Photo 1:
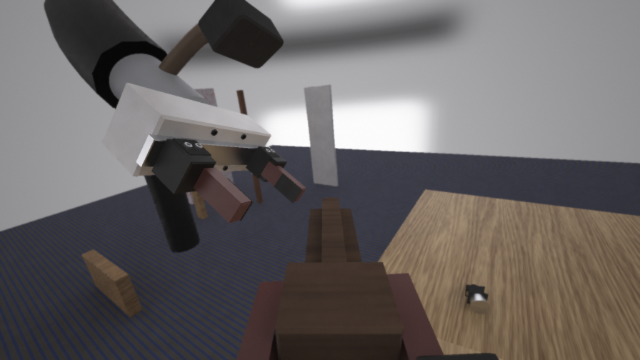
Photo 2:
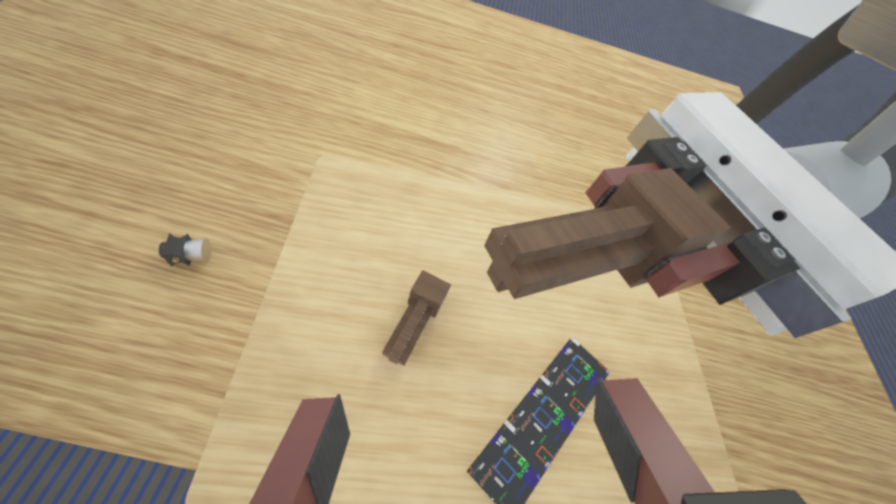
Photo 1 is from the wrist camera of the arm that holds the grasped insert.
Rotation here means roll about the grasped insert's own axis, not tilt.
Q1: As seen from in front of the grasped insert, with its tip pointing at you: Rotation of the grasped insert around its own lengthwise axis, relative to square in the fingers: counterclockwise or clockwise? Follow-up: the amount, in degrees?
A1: 4° counterclockwise

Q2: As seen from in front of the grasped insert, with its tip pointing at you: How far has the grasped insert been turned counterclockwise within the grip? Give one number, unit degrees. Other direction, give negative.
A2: 4

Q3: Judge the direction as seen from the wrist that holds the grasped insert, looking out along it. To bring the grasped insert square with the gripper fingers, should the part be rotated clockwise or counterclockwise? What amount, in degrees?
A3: 4° counterclockwise

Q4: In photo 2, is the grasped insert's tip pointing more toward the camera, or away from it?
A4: toward

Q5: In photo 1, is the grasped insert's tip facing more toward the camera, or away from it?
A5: away

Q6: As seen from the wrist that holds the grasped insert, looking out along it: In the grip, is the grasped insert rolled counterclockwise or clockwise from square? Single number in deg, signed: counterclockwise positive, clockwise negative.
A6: -4
